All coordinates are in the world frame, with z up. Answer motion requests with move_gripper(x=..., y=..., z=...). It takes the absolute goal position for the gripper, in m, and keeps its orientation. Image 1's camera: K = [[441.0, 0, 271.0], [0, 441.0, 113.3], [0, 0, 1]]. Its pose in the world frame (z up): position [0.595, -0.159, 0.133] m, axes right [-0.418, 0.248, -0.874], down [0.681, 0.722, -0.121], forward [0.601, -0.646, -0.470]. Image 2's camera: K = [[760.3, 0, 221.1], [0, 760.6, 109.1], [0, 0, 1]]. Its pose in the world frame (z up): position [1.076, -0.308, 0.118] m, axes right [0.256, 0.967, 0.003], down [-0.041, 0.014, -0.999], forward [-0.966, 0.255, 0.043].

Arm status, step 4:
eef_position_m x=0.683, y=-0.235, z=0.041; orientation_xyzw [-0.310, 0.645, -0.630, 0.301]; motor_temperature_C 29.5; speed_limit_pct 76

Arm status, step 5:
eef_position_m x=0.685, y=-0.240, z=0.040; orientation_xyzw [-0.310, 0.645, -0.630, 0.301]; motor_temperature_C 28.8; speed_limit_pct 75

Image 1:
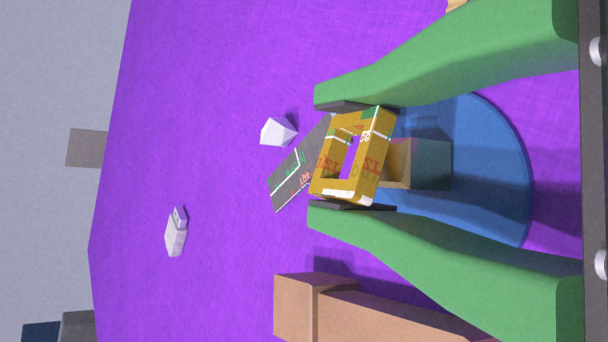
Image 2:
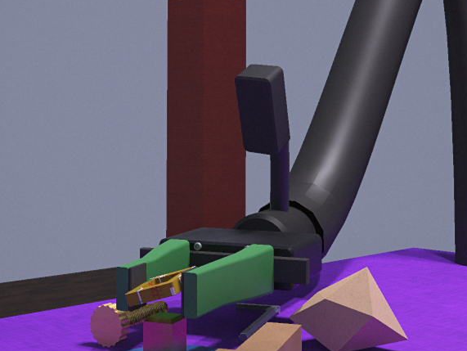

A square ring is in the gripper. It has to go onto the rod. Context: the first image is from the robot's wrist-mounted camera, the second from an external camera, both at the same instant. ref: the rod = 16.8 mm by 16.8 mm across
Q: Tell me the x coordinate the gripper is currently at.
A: 0.685
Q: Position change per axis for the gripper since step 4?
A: x=0.002, y=-0.005, z=-0.001
